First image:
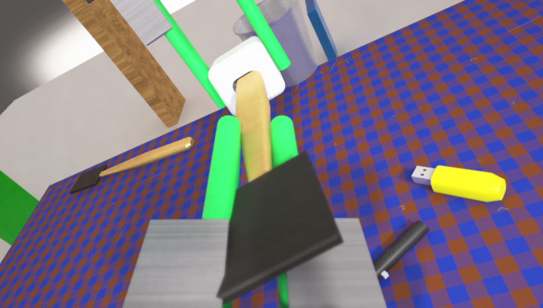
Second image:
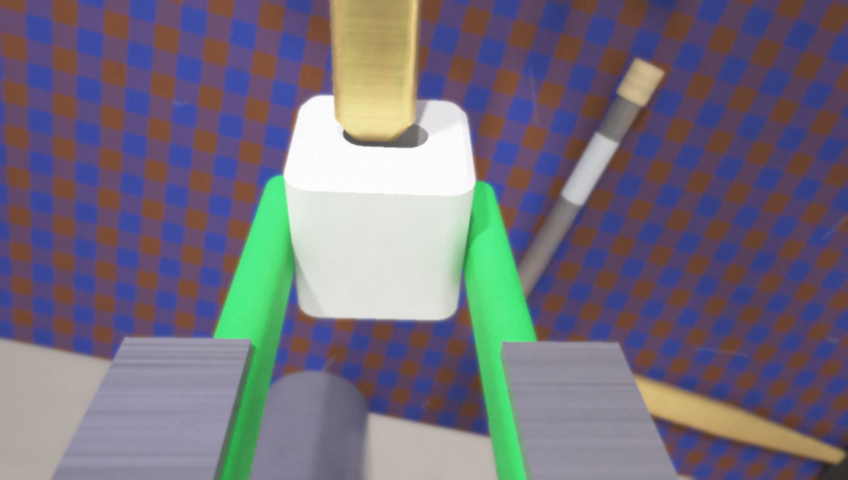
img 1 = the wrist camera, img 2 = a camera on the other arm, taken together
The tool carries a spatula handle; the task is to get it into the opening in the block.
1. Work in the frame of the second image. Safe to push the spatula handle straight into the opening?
Not yet. Swing the spatula handle's rear end 2° closer to the camera, pivoting on its leading end. Move the spatula handle 2 mm right and 1 mm farther from the camera. Then guide it straight in.
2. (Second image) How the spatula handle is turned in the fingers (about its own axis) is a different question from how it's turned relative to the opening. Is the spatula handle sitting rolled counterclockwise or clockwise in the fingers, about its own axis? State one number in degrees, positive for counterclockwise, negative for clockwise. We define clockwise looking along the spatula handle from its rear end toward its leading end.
31
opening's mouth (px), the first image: [246, 82]
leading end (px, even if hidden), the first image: [249, 79]
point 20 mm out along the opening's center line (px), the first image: [246, 90]
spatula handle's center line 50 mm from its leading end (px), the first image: [252, 104]
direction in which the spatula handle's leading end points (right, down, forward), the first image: [-0.08, -0.40, 0.92]
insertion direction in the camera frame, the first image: [-0.06, -0.37, 0.93]
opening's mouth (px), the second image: [385, 134]
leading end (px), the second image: [374, 134]
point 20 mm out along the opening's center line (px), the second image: [387, 38]
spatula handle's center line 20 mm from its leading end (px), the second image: [375, 36]
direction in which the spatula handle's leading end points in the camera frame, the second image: [-0.06, 0.76, 0.64]
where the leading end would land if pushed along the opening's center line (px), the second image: [374, 135]
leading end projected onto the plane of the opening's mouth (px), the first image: [249, 79]
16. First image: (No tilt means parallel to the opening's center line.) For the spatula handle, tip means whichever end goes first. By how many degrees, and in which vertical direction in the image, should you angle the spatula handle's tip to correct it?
2° down
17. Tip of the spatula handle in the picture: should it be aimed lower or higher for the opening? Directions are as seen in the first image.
lower
